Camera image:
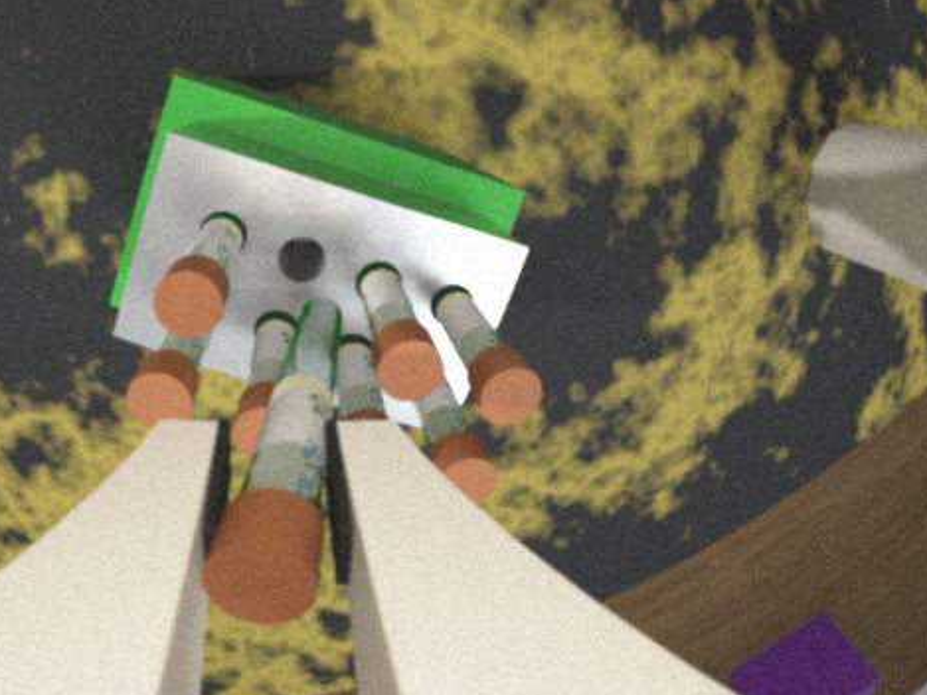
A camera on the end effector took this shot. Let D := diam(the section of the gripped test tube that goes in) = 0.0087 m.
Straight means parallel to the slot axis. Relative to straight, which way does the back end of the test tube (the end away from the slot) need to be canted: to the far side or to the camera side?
Far side
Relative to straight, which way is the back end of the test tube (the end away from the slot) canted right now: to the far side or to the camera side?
Camera side
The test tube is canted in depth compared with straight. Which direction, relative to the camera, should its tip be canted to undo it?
Toward the camera
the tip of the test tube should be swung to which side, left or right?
left
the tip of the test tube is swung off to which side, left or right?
right
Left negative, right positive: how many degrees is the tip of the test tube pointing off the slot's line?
5°
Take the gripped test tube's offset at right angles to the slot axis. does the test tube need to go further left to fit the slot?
yes
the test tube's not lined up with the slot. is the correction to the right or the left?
to the left
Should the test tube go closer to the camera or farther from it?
Closer
